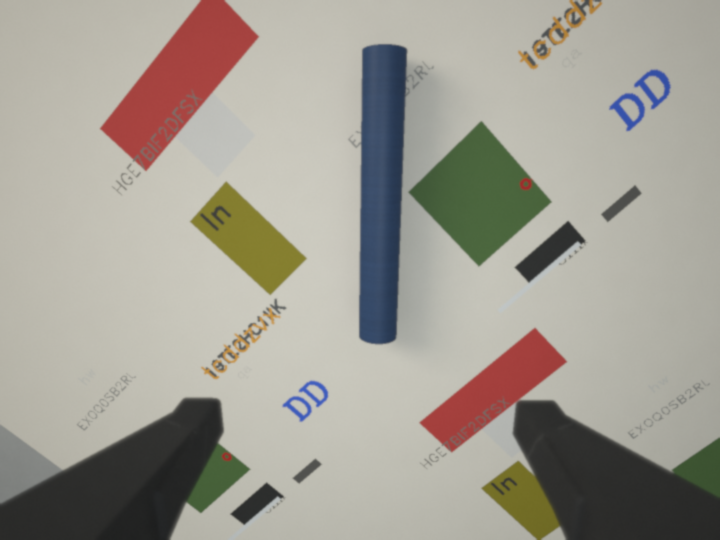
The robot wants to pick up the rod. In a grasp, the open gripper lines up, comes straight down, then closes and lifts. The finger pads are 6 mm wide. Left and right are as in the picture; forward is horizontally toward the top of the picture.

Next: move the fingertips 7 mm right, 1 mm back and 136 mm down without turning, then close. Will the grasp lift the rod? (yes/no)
no
